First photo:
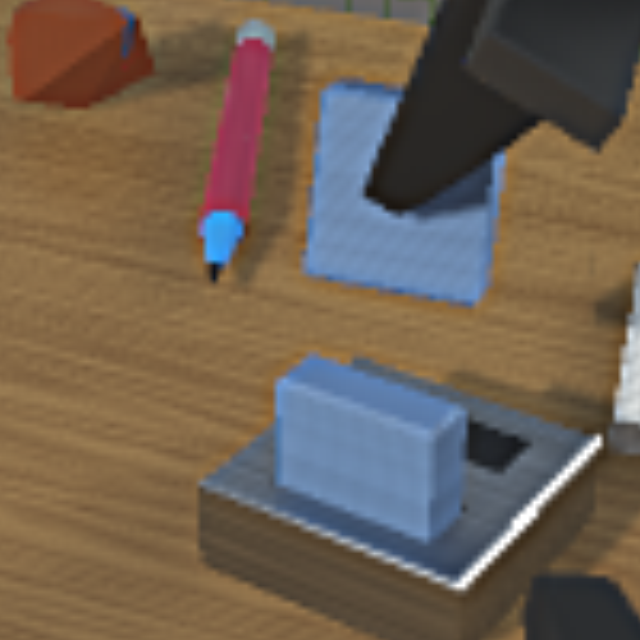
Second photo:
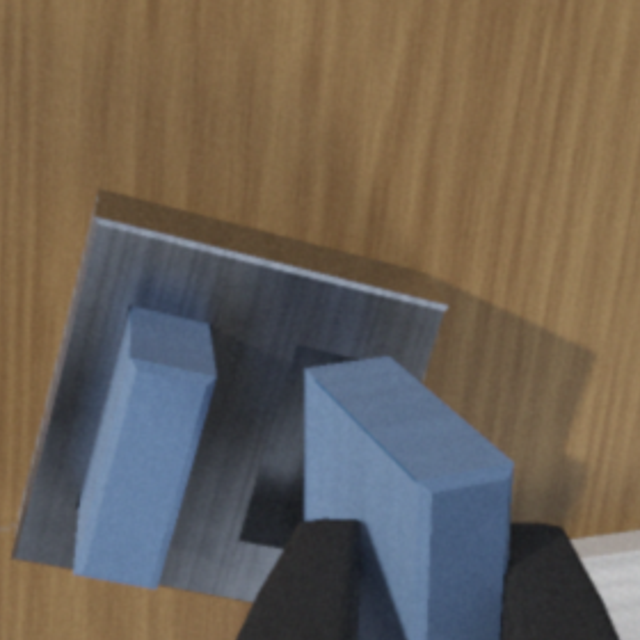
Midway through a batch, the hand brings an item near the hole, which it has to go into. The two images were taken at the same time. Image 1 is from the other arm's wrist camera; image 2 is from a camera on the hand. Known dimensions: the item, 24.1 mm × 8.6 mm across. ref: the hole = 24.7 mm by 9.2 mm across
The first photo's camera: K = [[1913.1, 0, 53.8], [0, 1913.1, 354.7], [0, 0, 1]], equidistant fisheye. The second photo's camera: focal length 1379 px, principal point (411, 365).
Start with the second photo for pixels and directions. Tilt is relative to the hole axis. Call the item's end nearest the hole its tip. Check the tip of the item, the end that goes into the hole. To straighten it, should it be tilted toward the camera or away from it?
Away from it
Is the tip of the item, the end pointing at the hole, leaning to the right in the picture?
No
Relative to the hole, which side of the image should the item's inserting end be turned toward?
Right
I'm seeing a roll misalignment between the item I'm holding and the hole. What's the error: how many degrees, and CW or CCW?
16.7° CCW
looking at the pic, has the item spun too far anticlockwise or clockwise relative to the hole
anticlockwise
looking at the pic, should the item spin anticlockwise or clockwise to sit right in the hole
clockwise
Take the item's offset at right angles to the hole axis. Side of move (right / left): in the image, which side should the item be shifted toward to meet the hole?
Left
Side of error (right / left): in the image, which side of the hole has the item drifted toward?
Right
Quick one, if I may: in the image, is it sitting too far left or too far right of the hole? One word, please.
right
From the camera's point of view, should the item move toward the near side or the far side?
Toward the far side.
